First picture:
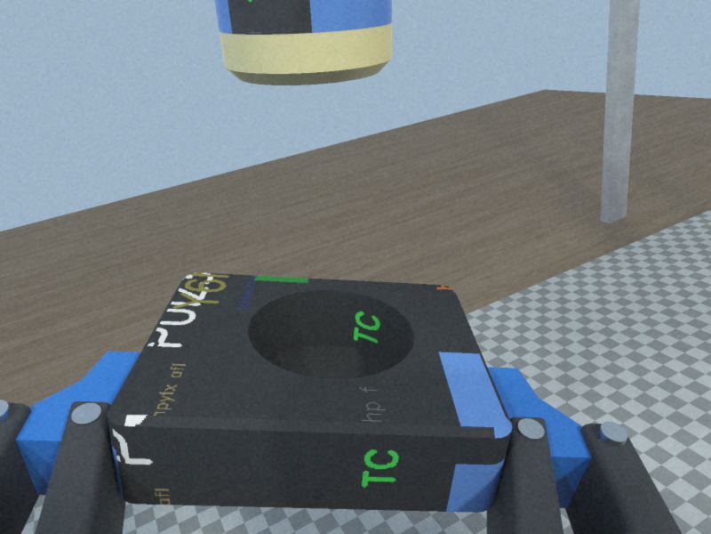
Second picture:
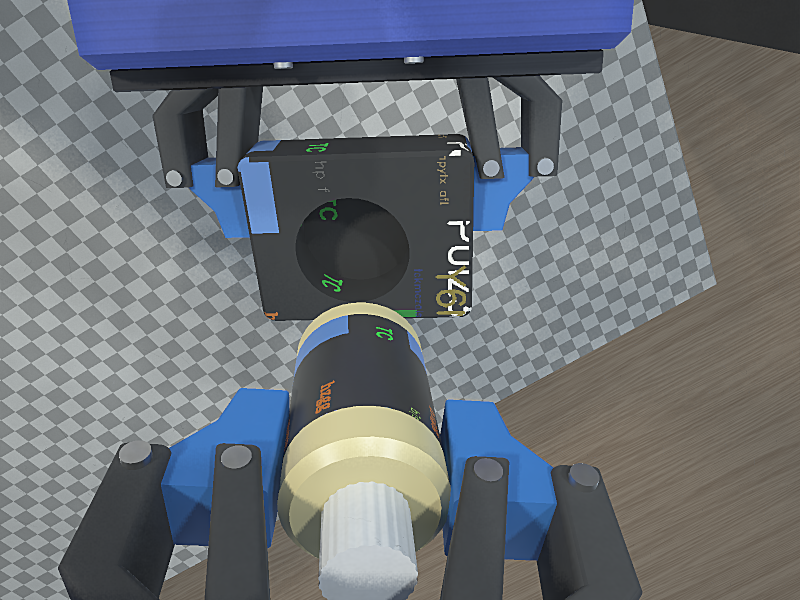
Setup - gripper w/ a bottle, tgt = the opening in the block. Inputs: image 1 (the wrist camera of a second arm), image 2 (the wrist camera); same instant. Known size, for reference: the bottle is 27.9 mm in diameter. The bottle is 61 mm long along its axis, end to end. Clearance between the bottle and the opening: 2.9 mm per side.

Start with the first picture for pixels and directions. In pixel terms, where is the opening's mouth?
[332, 328]

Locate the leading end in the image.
[309, 72]

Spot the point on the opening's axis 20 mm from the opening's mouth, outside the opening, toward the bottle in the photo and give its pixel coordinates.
[337, 237]

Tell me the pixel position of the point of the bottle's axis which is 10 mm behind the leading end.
[304, 7]

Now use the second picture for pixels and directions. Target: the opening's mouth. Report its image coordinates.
[352, 252]

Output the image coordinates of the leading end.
[359, 353]

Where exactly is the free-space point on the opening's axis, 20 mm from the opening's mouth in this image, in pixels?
[344, 284]

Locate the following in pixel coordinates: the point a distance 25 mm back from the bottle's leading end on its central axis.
[362, 421]

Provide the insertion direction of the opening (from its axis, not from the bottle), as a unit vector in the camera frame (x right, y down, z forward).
[0.03, -0.50, 0.87]

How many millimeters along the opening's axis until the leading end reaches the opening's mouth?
48.7 mm

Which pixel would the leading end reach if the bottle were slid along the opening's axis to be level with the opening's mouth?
[374, 259]

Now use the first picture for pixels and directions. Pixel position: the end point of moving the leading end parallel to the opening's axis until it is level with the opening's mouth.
[301, 320]

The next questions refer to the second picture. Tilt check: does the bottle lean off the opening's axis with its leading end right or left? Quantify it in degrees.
5.7° left

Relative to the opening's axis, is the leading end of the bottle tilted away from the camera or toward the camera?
Away

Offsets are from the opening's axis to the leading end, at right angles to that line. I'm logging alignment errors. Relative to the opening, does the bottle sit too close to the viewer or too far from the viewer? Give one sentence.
It sits too far from the viewer.

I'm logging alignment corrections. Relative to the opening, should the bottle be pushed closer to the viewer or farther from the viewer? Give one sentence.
It should be pushed closer to the viewer.
